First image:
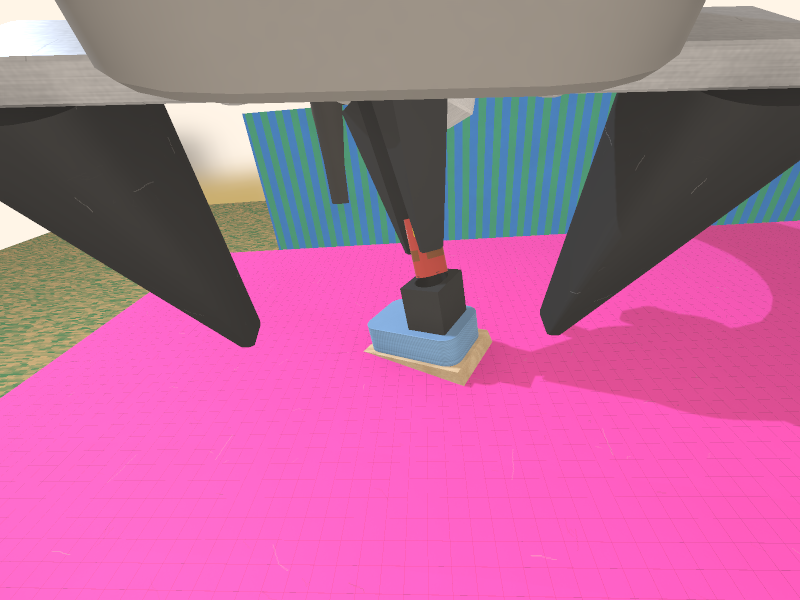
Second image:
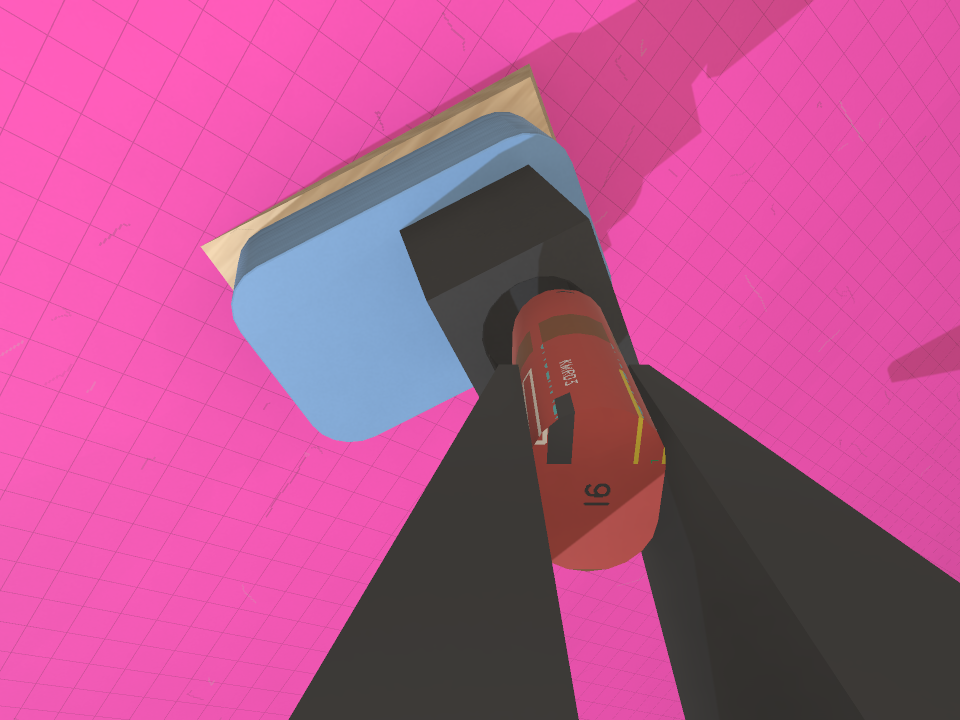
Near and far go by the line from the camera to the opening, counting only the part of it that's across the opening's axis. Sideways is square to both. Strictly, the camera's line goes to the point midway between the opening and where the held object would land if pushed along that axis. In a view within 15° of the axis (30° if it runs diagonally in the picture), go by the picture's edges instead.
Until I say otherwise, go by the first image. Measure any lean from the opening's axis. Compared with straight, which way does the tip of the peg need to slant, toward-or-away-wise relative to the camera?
Away from the camera

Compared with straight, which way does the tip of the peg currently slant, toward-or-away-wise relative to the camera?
Toward the camera

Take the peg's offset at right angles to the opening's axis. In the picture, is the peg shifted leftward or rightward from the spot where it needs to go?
It's shifted rightward.

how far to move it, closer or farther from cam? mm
farther, 0.6 mm

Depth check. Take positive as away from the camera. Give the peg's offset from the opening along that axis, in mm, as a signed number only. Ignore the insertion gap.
-0.6

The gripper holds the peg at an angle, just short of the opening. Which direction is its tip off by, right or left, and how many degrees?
Right, 2.5 degrees

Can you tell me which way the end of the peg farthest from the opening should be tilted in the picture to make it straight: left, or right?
Right

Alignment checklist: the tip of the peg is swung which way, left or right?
right
